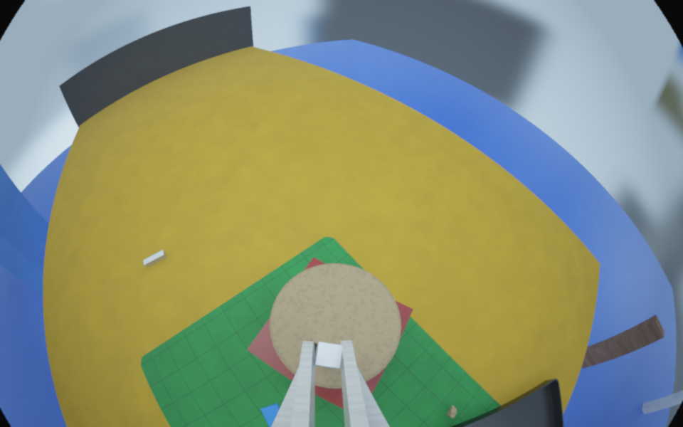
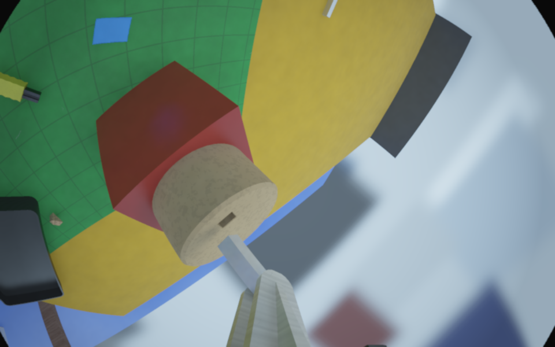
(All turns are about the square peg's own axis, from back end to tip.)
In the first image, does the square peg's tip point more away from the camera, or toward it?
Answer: away
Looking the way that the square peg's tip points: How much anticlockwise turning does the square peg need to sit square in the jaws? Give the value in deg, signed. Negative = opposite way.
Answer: 10
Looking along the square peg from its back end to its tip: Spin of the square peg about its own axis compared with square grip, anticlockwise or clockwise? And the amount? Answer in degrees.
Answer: clockwise, 10°
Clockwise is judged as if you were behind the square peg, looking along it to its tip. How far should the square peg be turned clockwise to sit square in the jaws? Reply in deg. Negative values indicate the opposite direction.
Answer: -10
